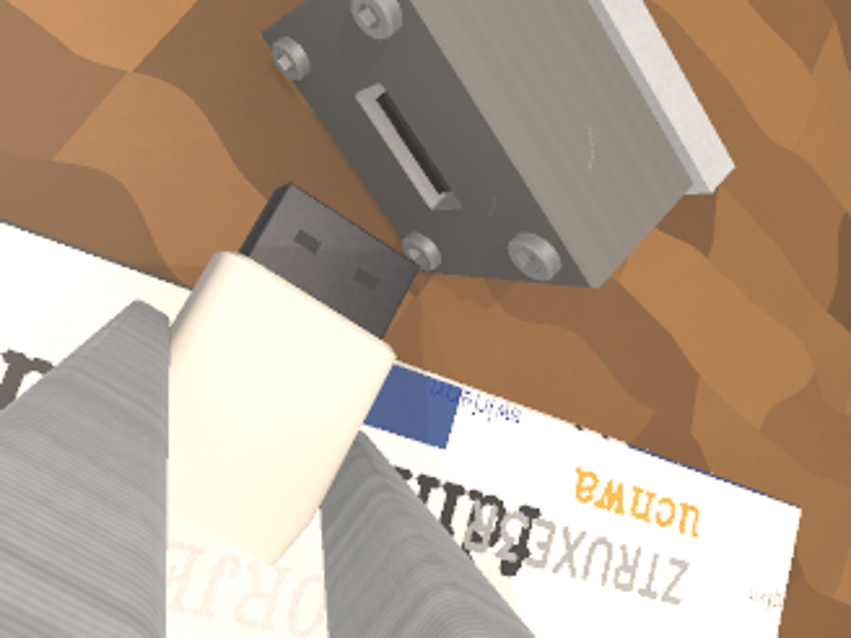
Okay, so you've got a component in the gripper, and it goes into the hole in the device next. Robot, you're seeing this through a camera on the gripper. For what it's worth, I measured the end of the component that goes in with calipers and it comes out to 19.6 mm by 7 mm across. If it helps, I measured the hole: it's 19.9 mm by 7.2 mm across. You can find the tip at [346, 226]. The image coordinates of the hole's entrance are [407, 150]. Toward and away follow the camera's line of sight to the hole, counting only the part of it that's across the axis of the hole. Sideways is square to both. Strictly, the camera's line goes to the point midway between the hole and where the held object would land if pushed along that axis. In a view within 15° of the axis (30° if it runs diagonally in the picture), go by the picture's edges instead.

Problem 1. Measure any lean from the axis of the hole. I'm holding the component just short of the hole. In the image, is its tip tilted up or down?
Up
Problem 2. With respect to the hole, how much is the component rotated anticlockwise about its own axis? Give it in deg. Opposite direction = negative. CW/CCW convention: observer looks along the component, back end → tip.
8
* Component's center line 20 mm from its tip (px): [267, 368]
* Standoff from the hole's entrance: 13.8 mm
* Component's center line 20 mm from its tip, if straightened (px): [227, 331]
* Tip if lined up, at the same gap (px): [334, 213]
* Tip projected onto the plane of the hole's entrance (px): [420, 161]
